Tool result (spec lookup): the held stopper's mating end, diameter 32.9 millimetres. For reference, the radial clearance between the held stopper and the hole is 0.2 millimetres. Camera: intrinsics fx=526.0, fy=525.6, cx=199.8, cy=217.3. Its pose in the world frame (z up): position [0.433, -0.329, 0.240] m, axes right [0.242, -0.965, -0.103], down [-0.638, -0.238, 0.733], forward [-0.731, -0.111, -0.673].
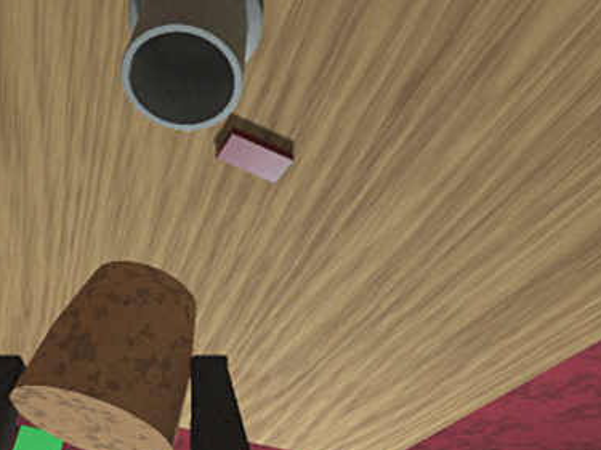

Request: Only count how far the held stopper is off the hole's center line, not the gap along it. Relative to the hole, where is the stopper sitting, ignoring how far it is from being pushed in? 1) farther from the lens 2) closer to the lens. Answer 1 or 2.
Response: 1
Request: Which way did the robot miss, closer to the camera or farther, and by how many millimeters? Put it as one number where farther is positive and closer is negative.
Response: +16 mm
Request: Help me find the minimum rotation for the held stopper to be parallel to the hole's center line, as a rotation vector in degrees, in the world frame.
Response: [9, 3, 0]
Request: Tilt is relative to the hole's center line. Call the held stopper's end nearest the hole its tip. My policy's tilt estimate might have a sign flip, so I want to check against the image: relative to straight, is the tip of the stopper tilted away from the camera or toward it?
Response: The tip is tilted toward the camera.
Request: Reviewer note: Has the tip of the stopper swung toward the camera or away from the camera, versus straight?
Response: The tip has swung 3° toward the camera.
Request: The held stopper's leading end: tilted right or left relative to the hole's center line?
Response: right
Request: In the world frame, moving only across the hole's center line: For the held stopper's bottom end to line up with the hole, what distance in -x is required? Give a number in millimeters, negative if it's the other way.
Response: -15
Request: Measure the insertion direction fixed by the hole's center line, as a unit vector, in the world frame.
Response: [0.00, 0.00, -1.00]
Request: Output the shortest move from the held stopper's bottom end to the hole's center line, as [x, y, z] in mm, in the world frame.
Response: [15.4, 3.2, 0.0]
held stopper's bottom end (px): (144, 295)
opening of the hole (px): (181, 81)
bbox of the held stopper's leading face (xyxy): [93, 260, 196, 325]
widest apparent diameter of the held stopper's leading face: 109 px
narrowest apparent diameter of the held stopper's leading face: 55 px
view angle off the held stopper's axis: 60°
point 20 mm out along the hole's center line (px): (172, 121)
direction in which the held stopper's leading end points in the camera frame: [0.26, -0.72, 0.64]
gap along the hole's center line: 69 mm
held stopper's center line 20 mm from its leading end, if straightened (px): (128, 371)
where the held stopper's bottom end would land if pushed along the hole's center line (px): (180, 122)
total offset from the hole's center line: 16 mm
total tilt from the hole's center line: 9°
